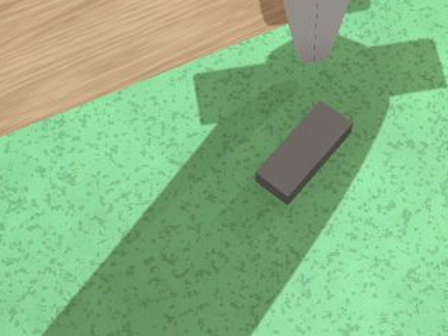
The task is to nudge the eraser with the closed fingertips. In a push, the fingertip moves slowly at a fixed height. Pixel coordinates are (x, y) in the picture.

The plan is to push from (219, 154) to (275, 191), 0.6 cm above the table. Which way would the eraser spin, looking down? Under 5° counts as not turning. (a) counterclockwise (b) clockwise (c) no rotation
a

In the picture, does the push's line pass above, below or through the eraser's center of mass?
Below it

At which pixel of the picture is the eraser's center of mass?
(304, 152)

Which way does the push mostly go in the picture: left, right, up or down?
right
